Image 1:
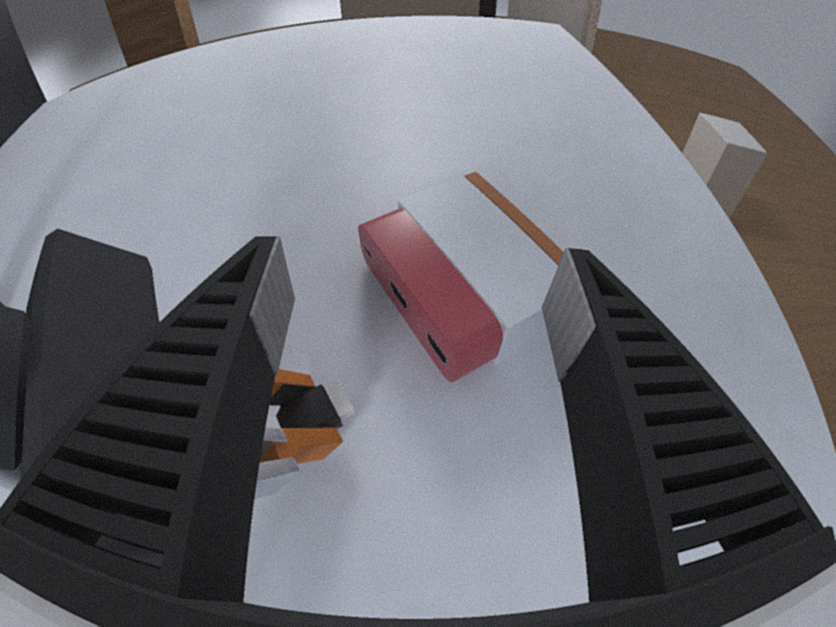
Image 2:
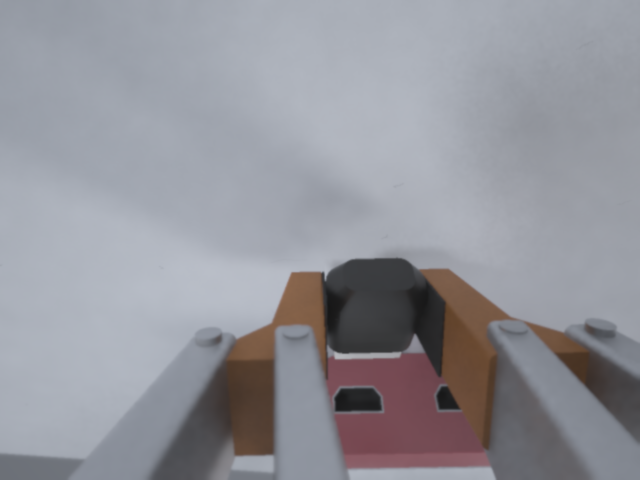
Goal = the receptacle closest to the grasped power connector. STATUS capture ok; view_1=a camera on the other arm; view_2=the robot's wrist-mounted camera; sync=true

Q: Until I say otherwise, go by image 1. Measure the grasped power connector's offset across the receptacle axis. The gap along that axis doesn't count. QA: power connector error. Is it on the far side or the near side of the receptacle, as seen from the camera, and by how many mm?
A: Near side, 0.8 mm

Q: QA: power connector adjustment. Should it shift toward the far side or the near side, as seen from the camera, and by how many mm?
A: Far side, 0.8 mm

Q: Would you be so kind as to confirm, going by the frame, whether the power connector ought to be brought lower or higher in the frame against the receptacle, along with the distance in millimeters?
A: Higher, 0.8 mm

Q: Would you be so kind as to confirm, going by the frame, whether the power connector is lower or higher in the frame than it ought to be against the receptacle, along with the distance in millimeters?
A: Lower, 0.8 mm

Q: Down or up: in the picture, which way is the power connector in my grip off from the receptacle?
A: down
